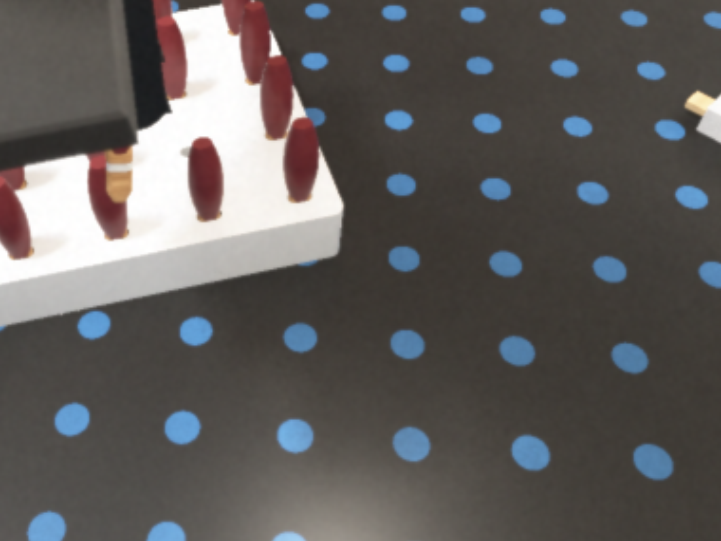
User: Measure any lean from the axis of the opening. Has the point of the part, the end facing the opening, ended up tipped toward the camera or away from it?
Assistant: Toward the camera
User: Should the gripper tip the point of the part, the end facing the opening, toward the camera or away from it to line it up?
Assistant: Away from it
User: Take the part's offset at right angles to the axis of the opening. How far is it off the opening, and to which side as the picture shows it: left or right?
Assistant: 17.0 mm to the left
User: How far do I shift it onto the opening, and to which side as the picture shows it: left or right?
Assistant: 17.0 mm to the right
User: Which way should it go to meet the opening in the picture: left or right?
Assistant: Right
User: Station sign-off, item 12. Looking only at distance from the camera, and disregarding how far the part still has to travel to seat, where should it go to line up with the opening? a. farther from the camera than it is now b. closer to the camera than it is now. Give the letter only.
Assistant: a
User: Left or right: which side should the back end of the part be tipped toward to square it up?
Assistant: Left
